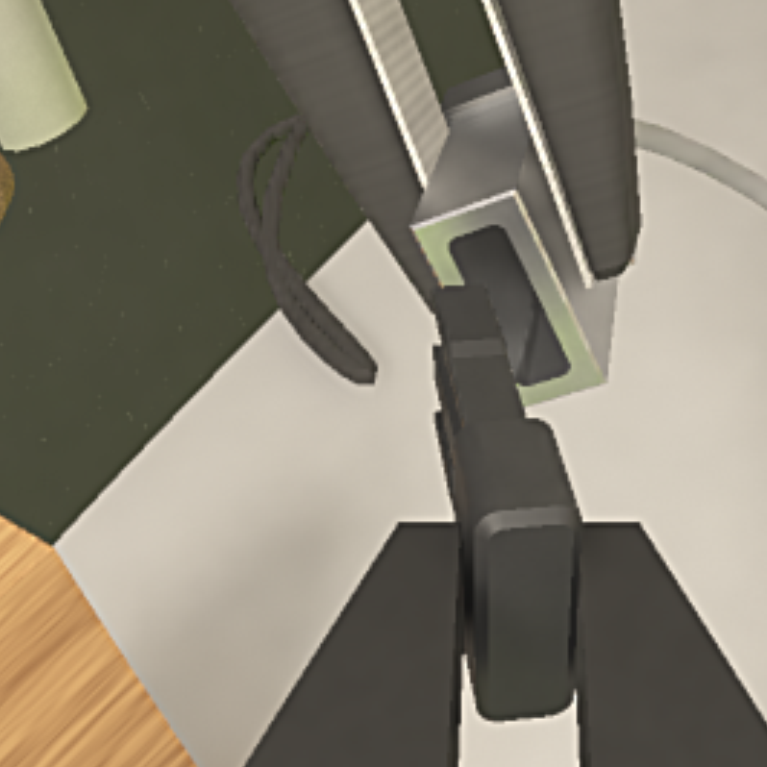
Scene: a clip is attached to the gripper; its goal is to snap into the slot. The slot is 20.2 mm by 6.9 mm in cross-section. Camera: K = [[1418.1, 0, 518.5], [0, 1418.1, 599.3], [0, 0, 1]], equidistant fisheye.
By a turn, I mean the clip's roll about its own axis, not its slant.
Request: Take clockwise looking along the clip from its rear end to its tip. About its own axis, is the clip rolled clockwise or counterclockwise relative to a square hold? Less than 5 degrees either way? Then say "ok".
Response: ok

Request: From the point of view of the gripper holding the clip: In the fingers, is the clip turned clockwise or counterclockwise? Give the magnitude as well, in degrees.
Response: 1 degree clockwise
